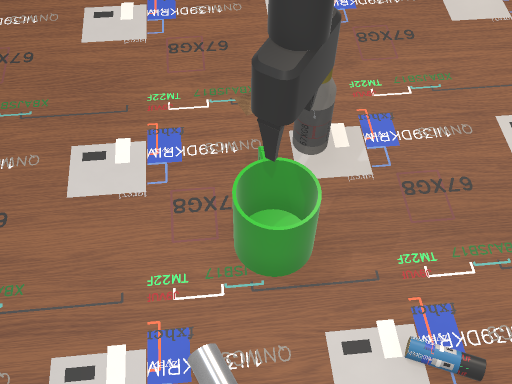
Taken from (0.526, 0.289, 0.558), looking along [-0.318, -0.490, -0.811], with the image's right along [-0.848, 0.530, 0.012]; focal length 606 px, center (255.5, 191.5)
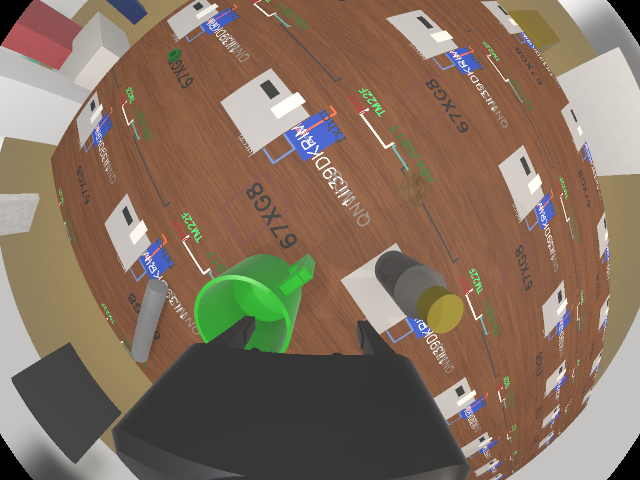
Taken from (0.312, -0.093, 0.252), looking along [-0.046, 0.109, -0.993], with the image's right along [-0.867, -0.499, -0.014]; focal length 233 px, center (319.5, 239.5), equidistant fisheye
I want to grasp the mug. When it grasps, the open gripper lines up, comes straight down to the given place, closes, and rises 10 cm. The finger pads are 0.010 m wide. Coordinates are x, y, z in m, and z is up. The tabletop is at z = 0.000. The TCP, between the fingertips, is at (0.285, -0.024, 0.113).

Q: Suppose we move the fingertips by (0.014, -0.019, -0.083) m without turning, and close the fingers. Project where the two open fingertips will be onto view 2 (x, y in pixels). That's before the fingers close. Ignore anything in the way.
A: (274, 263) and (343, 265)

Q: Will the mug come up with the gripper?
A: No.

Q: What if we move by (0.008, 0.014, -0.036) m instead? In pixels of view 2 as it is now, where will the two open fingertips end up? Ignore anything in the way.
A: (251, 310) and (333, 314)

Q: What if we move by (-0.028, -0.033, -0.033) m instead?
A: (316, 288) and (401, 288)
